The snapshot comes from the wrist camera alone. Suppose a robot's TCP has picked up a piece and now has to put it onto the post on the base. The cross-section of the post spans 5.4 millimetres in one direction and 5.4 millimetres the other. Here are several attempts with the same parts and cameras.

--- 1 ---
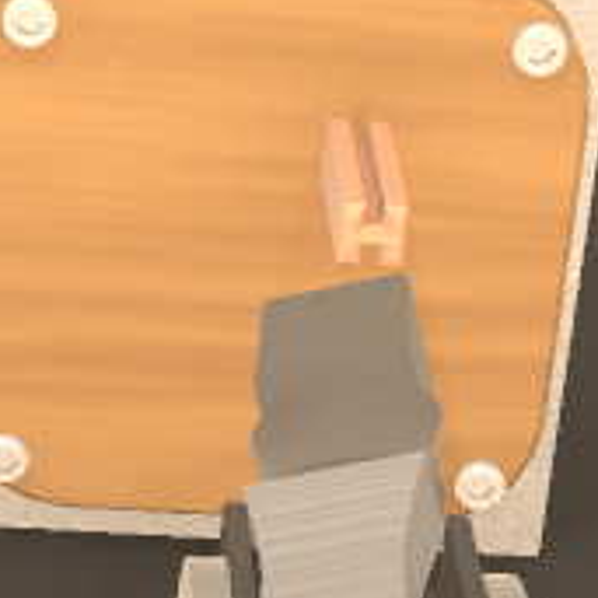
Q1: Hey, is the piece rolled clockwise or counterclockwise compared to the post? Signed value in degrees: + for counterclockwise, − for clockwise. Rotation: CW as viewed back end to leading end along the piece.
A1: 18
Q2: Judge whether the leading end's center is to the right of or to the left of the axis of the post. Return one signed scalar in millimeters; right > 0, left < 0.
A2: -3.5

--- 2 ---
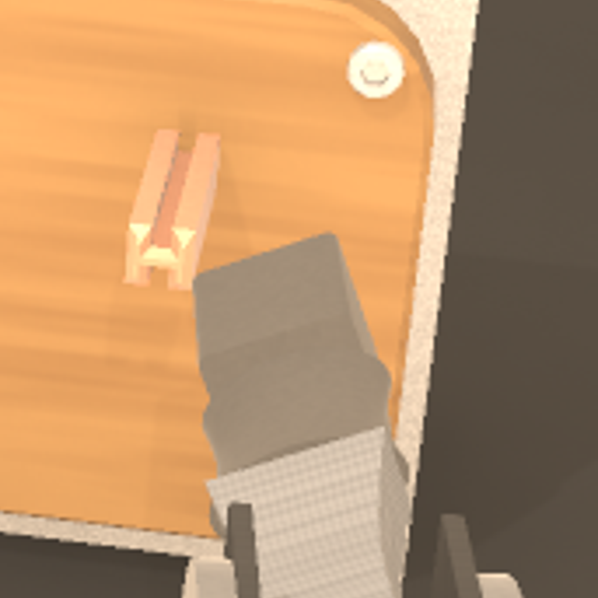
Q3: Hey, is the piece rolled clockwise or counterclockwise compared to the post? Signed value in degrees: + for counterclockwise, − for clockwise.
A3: 23
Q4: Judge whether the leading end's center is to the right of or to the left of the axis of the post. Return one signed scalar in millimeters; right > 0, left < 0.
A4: 10.7

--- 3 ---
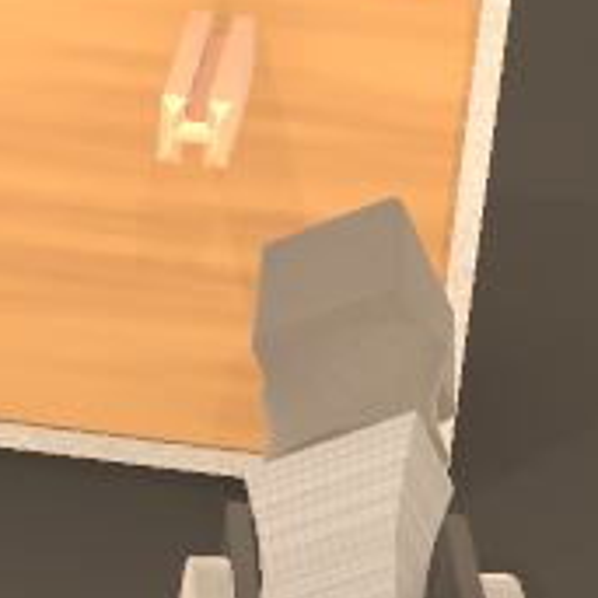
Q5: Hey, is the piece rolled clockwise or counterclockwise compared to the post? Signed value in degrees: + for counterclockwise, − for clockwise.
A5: 29
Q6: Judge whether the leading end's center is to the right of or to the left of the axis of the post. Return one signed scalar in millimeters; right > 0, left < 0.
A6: 14.9

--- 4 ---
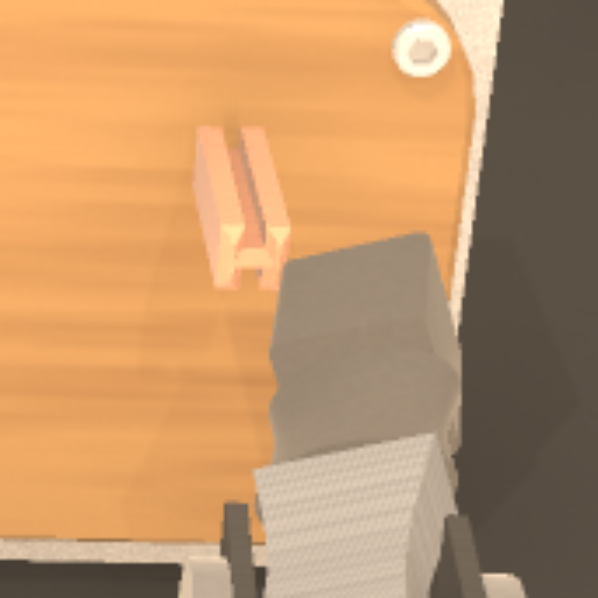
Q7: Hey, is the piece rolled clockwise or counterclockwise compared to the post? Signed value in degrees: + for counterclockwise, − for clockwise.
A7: 20
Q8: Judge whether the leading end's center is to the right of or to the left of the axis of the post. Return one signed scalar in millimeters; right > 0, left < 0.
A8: 7.8

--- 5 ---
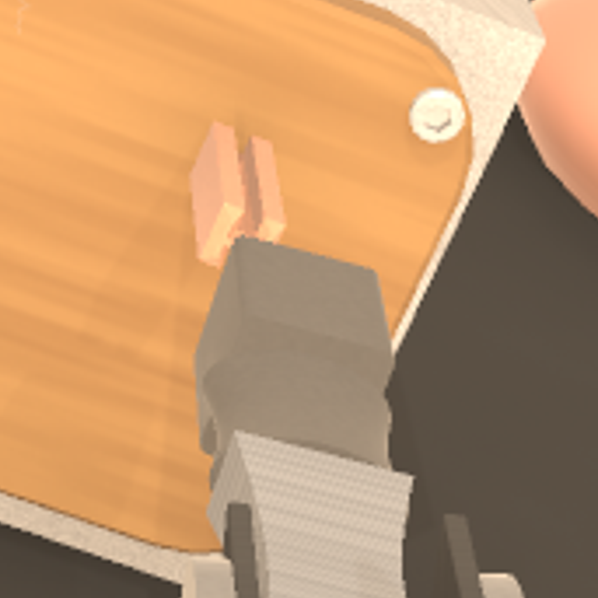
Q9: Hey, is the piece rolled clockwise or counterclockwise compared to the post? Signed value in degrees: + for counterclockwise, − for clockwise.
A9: 5
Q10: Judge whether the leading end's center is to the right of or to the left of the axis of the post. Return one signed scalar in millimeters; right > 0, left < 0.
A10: 2.5
